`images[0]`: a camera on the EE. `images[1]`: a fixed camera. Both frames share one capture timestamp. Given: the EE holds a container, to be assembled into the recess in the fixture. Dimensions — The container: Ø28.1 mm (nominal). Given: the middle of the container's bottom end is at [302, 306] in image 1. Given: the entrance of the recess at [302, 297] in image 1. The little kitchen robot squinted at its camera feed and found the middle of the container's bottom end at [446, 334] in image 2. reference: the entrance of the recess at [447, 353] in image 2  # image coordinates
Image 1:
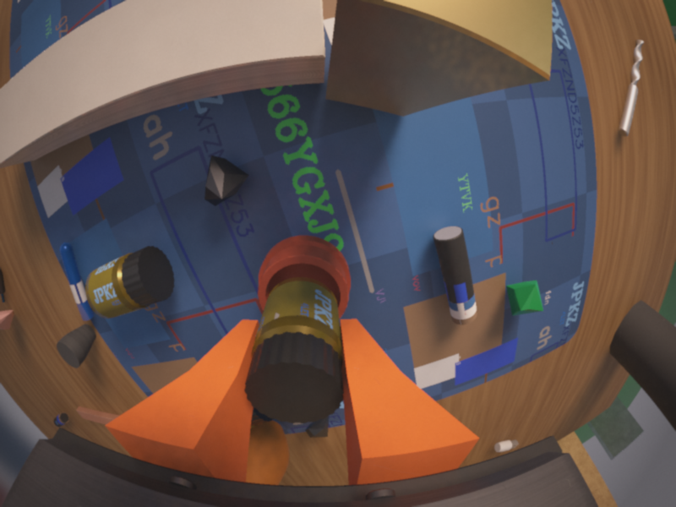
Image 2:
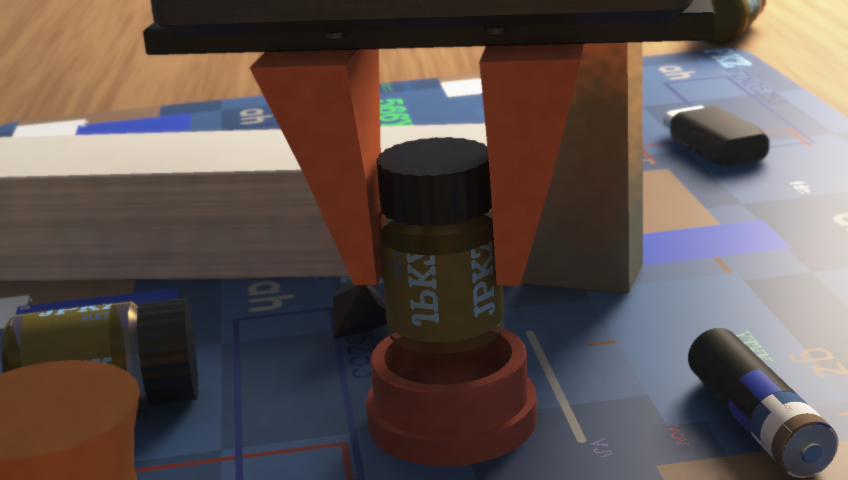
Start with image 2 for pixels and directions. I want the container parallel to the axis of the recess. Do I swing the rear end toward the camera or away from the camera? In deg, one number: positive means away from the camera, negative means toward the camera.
0

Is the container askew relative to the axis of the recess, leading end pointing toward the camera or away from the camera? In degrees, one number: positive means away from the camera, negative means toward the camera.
0

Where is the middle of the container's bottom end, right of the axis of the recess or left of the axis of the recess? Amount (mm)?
left, 0.1 mm

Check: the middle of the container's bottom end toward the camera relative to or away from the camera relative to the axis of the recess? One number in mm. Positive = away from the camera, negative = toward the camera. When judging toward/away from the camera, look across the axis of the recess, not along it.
-0.6

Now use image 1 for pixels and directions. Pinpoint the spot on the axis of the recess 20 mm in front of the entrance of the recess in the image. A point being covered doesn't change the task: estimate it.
[299, 326]

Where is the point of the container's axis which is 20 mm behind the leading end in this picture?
[299, 337]

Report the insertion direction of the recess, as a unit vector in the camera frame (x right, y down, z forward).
[-0.02, -0.39, 0.92]

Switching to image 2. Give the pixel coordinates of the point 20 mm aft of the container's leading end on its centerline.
[441, 258]

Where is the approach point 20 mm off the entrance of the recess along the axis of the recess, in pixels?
[443, 278]

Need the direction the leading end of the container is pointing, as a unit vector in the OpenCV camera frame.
[0.07, 0.92, 0.39]

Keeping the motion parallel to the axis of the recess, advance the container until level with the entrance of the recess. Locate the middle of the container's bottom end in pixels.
[447, 354]

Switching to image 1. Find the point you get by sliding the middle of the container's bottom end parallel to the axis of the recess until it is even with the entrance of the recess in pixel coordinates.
[302, 299]

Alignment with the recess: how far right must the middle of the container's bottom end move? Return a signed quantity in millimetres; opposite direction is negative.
-0.1
